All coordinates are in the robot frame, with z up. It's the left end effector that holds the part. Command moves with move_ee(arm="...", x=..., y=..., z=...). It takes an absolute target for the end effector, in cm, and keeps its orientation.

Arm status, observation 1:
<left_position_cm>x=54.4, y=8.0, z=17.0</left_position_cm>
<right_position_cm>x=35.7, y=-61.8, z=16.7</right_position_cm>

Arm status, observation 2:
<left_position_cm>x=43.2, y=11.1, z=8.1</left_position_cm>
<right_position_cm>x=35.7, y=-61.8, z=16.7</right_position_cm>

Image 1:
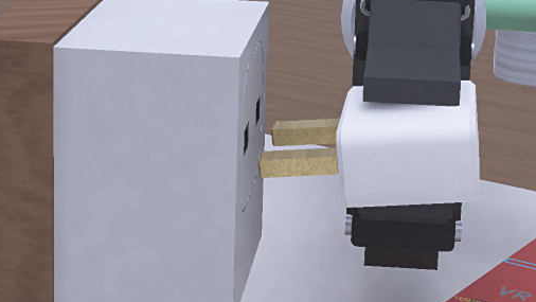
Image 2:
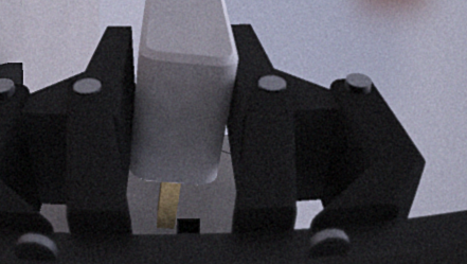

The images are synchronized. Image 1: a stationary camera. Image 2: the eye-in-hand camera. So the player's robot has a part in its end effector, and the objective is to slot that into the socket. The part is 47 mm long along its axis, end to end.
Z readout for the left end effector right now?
8.1
